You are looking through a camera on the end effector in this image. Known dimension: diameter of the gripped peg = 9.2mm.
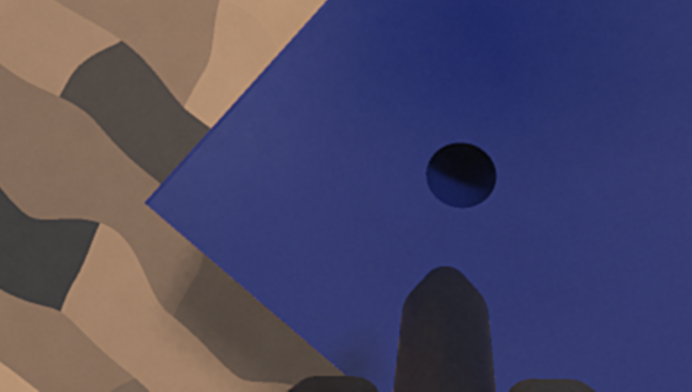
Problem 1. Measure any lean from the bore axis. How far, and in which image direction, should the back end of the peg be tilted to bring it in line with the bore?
3° to the left

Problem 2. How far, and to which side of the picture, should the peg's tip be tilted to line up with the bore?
3° to the right

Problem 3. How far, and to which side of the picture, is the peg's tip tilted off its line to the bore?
3° to the left

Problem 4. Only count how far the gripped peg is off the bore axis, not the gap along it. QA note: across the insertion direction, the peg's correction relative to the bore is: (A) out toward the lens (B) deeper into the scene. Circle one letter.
B

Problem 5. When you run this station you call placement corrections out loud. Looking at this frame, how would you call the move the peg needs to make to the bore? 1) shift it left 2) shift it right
2

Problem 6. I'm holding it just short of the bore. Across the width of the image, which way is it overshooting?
To the left.

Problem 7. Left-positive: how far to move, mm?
-0.6 mm
